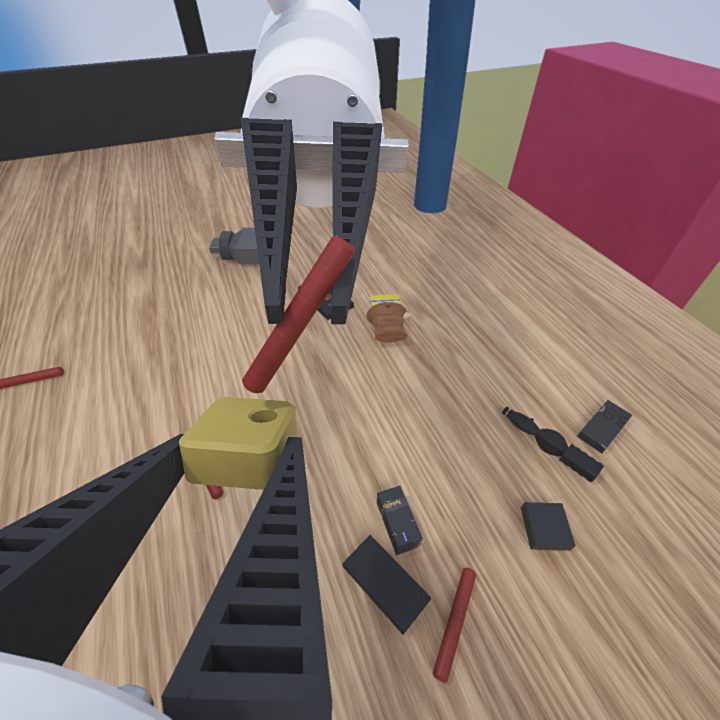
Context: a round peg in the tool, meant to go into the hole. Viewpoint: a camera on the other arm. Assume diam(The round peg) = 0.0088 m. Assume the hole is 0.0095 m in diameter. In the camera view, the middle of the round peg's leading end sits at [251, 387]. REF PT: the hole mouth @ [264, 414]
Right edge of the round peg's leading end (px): [259, 390]
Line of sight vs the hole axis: 60 degrees
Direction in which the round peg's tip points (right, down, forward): [-0.56, 0.78, 0.27]
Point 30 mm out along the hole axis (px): [257, 335]
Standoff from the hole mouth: 8.5 mm
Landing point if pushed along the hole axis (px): [253, 408]
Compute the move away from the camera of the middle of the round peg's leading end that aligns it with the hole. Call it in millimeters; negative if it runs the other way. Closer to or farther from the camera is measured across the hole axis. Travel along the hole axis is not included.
-5.6
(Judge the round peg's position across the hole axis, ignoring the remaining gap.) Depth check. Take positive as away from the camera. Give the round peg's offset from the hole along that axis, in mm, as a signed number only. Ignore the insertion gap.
+5.6
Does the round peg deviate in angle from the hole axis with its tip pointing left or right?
Left
